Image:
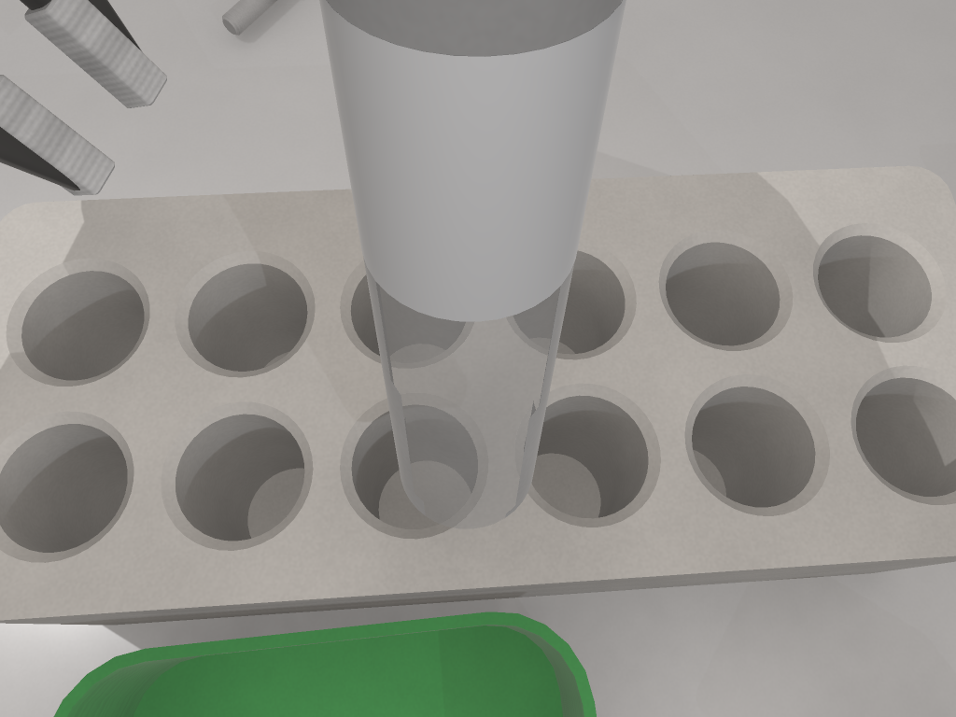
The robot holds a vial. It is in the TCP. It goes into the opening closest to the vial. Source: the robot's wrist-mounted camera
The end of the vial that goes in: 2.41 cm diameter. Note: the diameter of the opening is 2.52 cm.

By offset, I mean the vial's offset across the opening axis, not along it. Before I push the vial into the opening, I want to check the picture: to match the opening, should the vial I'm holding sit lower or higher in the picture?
higher

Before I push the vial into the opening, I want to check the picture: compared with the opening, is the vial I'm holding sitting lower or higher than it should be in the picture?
lower

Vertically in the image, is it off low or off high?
Low

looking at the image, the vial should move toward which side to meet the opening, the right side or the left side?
the left side

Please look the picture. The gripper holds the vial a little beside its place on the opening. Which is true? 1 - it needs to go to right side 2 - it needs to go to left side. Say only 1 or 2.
2

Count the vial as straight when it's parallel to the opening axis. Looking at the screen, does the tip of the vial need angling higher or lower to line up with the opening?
Higher

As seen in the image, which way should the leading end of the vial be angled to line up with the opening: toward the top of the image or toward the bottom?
top
